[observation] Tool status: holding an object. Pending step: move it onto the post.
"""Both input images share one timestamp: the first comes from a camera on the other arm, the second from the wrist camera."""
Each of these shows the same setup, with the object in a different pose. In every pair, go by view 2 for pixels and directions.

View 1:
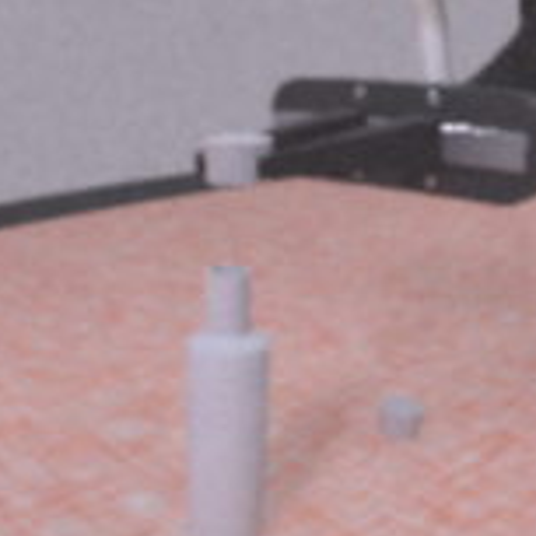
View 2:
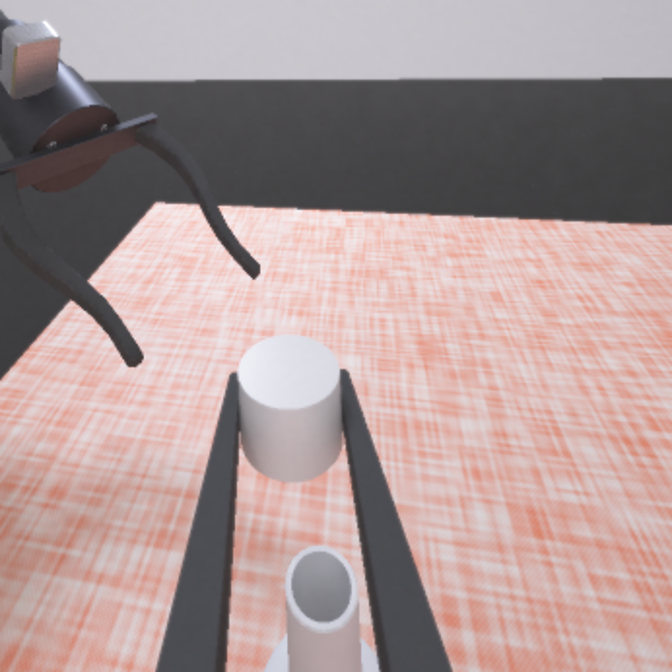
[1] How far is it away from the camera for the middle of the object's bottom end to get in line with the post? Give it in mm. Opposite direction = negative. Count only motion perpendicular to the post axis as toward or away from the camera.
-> +0.7

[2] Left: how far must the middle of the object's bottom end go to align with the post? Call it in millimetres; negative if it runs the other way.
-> -4.5

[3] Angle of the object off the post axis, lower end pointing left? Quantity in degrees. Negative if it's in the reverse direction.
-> 0
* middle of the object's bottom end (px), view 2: (291, 435)
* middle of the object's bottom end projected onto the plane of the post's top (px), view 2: (298, 588)

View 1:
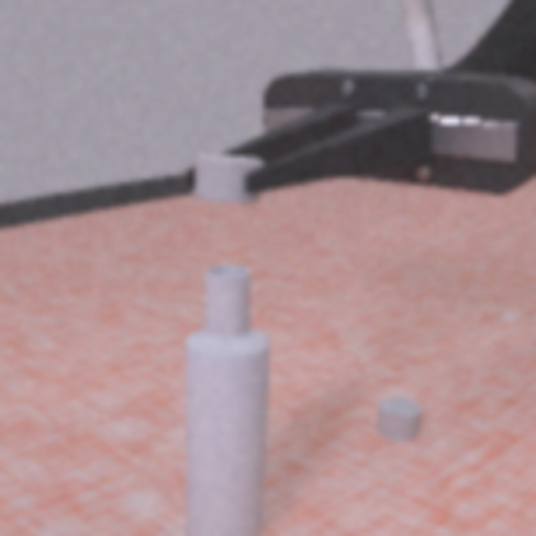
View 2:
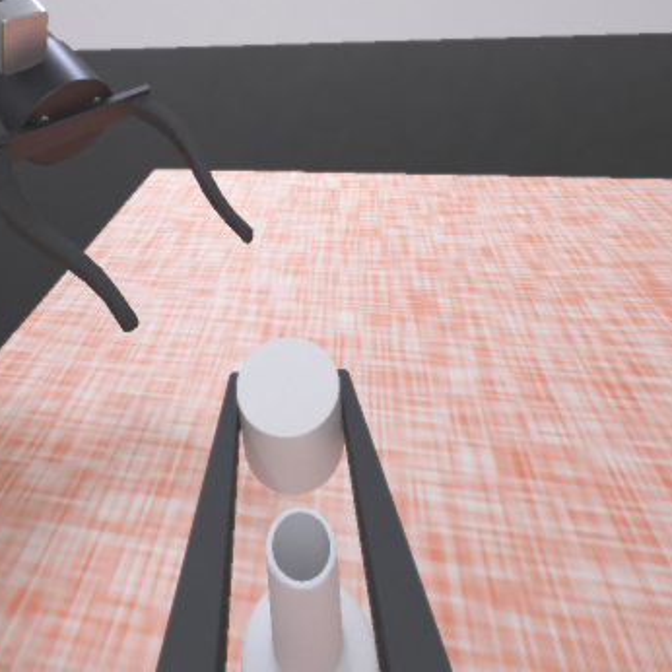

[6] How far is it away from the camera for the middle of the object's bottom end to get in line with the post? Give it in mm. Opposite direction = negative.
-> +0.1

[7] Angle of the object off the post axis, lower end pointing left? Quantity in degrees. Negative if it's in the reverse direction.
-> -2
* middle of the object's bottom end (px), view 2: (293, 436)
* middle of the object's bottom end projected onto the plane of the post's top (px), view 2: (301, 545)

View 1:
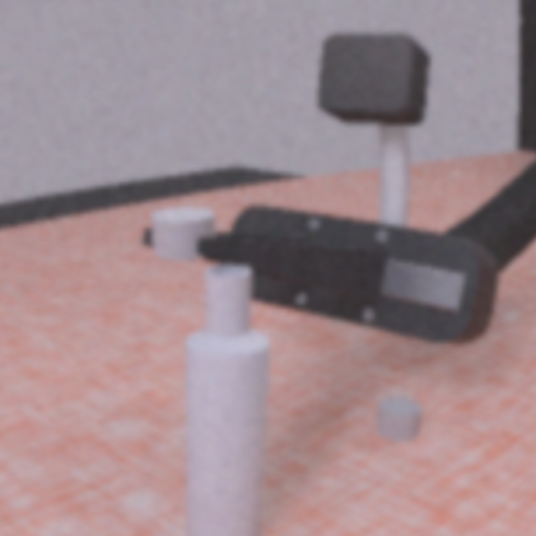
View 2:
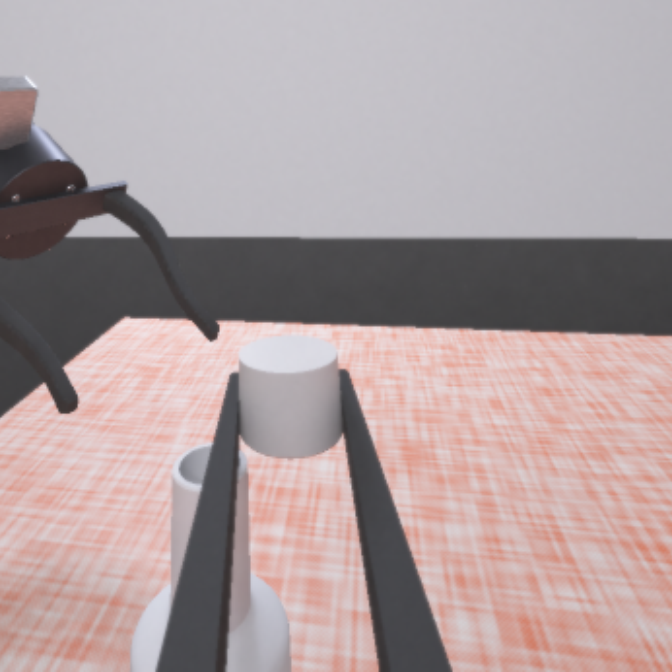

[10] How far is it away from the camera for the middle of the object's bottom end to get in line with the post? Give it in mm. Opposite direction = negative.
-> -0.9

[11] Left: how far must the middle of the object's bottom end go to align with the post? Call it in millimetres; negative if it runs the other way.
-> +16.0

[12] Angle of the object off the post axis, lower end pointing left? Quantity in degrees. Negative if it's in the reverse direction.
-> 0
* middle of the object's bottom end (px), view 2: (291, 430)
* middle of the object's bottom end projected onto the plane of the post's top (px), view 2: (292, 455)

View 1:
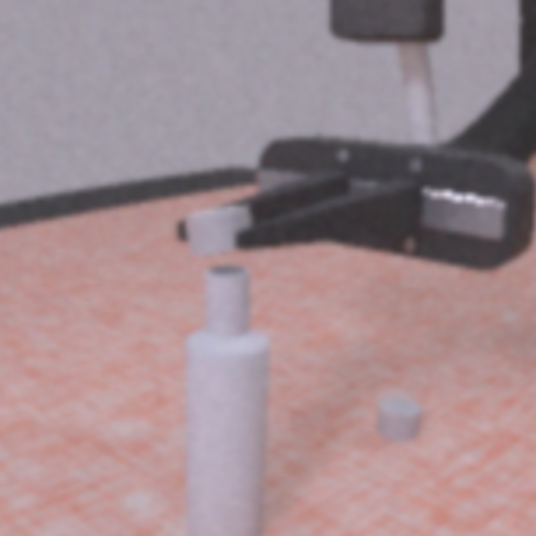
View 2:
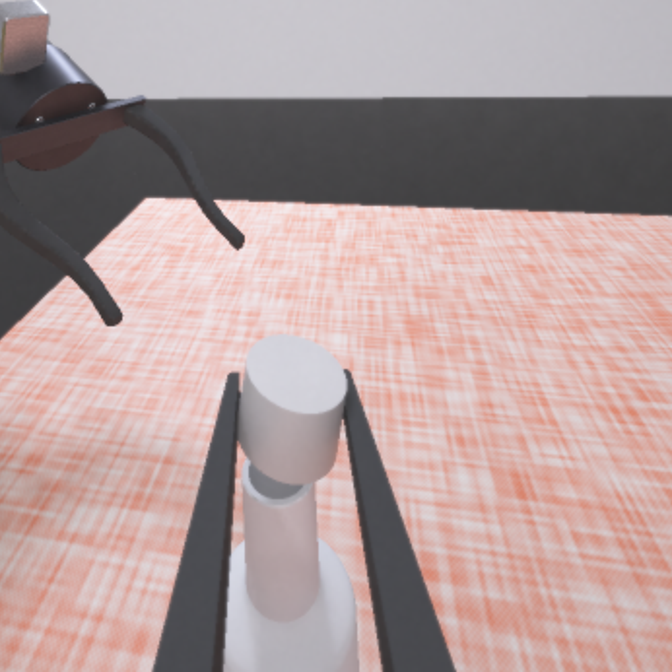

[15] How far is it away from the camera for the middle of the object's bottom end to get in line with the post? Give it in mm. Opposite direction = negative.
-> 0.0

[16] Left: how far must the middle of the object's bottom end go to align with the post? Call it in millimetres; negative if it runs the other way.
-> +2.0

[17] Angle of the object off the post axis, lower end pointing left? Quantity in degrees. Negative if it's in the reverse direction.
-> +11
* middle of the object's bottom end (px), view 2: (286, 435)
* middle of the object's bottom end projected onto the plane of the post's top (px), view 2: (287, 469)

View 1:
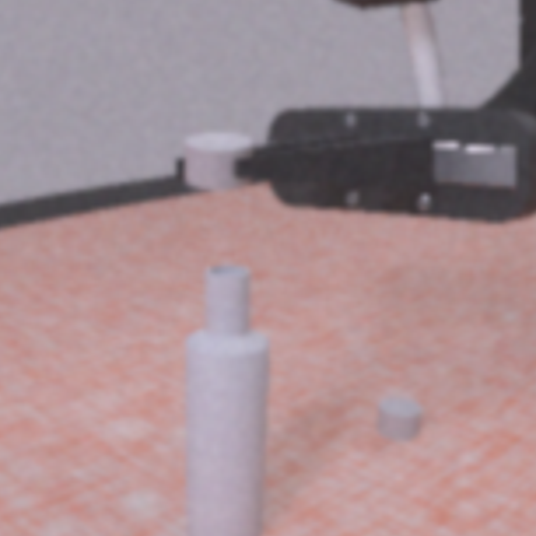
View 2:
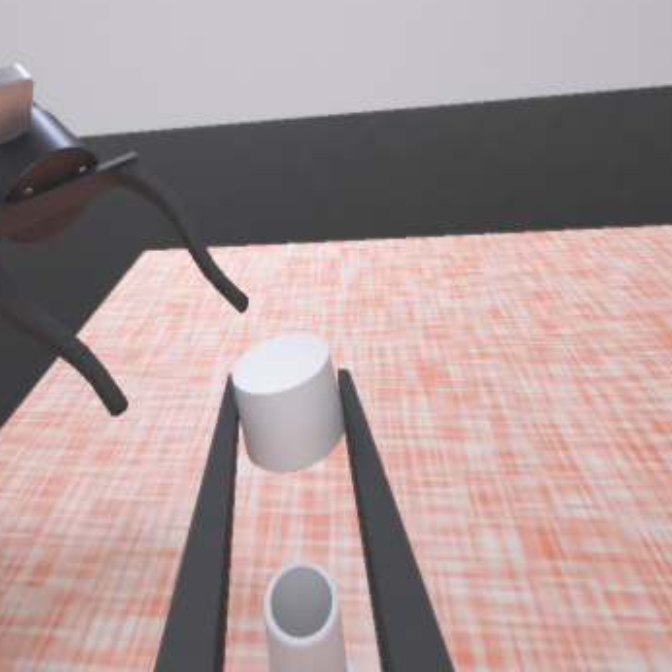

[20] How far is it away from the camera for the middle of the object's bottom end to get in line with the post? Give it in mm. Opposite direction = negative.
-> -0.4

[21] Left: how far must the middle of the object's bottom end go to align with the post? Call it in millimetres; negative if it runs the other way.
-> +2.7

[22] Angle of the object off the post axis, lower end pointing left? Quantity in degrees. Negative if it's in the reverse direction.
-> -6
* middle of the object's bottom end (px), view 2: (296, 432)
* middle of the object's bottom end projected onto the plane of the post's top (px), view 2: (314, 595)
